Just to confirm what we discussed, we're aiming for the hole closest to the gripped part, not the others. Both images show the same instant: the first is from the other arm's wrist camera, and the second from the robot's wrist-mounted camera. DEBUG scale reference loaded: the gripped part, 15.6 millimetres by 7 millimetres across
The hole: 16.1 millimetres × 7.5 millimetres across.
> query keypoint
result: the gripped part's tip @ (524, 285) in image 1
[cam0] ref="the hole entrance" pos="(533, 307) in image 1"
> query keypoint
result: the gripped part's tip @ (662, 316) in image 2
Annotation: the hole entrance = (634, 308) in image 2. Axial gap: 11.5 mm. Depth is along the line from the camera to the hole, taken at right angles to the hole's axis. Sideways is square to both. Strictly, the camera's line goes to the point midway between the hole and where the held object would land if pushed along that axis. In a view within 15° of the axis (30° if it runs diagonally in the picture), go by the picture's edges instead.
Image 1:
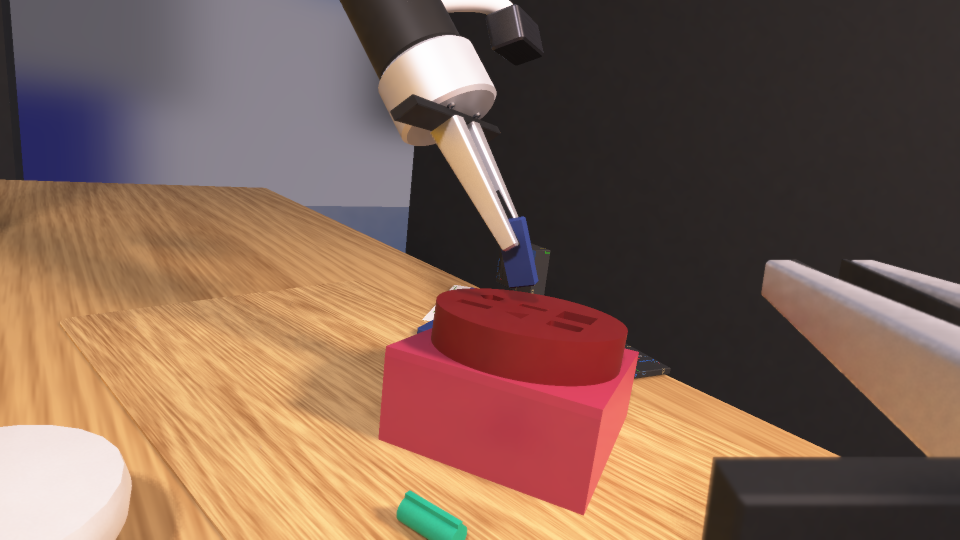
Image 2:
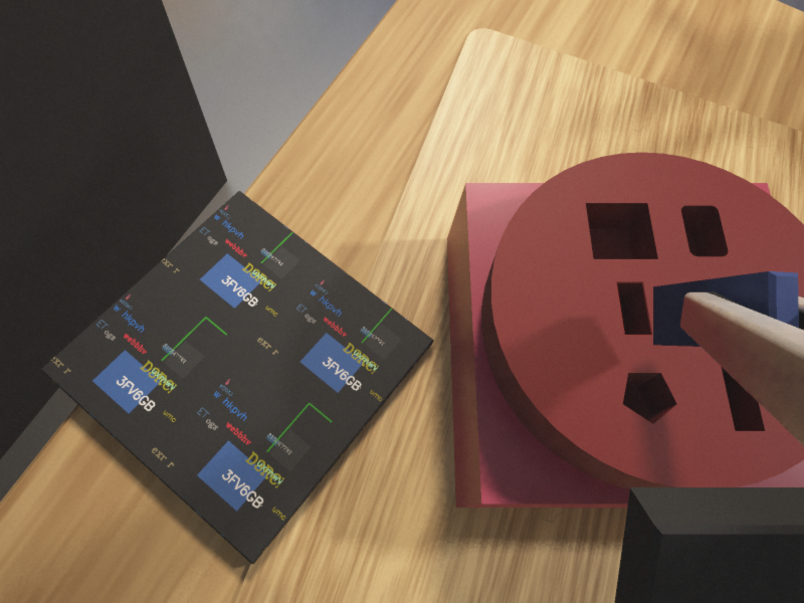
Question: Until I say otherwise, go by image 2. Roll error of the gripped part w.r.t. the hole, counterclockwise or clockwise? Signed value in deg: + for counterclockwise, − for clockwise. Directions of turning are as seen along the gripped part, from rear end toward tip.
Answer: 0
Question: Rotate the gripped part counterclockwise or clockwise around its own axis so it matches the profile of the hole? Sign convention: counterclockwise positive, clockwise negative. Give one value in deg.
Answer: 0
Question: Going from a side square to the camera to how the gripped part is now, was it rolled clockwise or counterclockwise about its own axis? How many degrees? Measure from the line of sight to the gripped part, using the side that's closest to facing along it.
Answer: Clockwise, 4°
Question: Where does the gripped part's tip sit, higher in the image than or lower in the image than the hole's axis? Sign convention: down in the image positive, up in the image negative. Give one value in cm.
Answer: 0.67
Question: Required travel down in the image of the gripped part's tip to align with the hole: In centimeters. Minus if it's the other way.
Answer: -0.67
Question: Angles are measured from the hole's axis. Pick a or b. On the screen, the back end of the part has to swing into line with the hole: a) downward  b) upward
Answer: b
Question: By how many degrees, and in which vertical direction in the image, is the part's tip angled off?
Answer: 21° up
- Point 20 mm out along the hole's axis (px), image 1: (539, 273)
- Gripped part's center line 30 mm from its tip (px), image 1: (513, 234)
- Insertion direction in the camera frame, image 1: [-0.15, 0.98, 0.16]
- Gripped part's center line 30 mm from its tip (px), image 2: (752, 312)
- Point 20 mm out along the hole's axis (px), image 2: (664, 280)
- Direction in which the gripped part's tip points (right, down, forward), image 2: [-0.18, 0.06, 0.98]
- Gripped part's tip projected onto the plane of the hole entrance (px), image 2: (645, 330)
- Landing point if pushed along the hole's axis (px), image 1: (520, 305)
